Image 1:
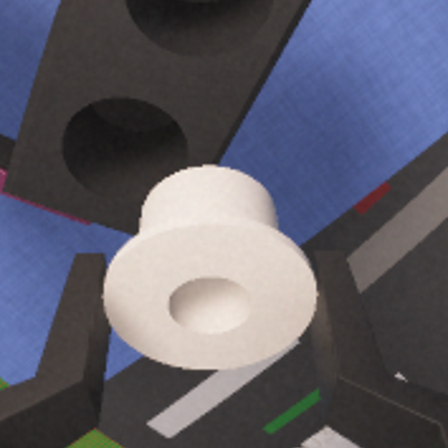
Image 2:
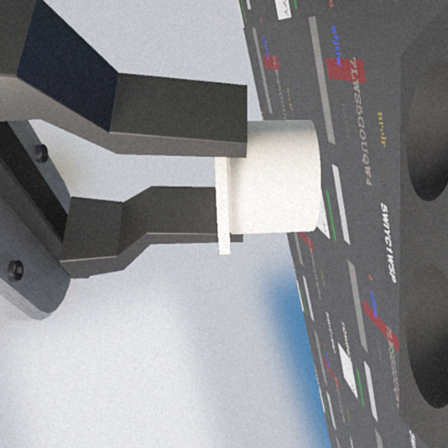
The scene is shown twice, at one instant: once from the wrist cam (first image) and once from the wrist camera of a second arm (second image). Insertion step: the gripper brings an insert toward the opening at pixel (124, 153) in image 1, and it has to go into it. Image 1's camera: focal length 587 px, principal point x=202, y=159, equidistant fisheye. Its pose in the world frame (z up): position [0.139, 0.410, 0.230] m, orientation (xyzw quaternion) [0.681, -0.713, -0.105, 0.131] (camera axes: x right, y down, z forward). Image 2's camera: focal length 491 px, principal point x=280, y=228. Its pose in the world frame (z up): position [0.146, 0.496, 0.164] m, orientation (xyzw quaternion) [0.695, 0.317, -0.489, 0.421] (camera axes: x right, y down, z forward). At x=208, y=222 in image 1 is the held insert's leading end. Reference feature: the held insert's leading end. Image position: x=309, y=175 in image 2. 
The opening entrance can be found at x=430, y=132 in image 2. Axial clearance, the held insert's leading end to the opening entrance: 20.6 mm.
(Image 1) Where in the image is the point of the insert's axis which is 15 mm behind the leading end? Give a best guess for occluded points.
x=209, y=283
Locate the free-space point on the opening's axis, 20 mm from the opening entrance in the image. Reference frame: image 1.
x=112, y=218
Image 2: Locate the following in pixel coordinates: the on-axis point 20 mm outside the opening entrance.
x=326, y=128
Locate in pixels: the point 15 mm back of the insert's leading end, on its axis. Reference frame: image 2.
x=240, y=178
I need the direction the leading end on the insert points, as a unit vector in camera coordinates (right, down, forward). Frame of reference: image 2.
[0.99, -0.04, 0.11]
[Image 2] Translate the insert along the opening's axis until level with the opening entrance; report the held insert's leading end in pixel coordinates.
x=402, y=178
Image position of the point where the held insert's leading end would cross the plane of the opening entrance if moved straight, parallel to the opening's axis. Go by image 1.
x=208, y=153
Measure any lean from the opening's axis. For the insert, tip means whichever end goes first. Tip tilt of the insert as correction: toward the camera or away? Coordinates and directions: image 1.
As correction, the tip should be tilted 3° toward the camera.
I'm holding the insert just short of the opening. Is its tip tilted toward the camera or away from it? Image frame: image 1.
Away from the camera.
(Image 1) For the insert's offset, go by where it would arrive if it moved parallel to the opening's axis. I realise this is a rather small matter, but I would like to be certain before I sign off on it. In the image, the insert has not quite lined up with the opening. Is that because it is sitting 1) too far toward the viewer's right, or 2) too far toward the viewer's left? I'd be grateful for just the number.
1
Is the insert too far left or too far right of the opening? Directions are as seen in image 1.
right
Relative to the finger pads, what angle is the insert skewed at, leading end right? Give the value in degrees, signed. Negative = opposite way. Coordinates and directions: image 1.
0
